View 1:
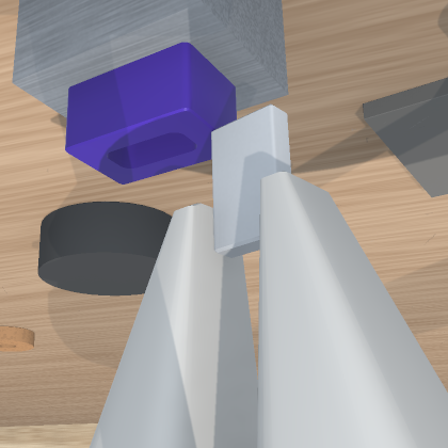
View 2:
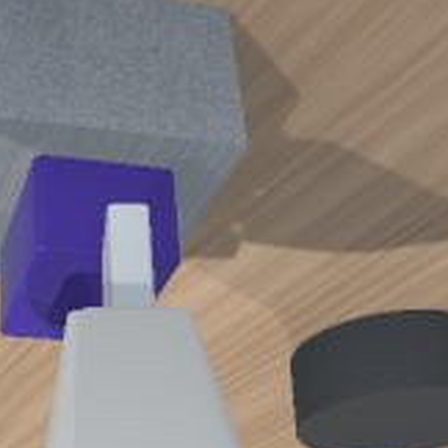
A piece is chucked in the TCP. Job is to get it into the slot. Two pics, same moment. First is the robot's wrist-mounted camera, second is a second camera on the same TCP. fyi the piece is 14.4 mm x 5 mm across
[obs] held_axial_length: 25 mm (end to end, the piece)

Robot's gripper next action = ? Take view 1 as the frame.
Twist the piece 12° clockwise, as seen from its tail end. Move the piece 19 mm left and 11 mm away from the camera. Then guide it straight in.
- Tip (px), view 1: (248, 121)
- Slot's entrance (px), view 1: (151, 151)
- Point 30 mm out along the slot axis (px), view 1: (150, 295)
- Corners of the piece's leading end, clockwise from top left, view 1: (213, 130), (270, 103), (284, 112), (227, 137)
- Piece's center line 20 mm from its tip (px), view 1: (252, 222)
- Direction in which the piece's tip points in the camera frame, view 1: [0.01, -0.93, 0.36]
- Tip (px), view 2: (124, 230)
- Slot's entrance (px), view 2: (84, 301)
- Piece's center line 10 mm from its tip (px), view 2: (127, 301)
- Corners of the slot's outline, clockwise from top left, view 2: (69, 270), (131, 276), (98, 329), (41, 324)
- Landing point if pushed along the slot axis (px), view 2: (124, 229)
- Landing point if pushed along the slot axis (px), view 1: (248, 120)

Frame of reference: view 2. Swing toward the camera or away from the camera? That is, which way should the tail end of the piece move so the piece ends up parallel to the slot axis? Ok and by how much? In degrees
0°
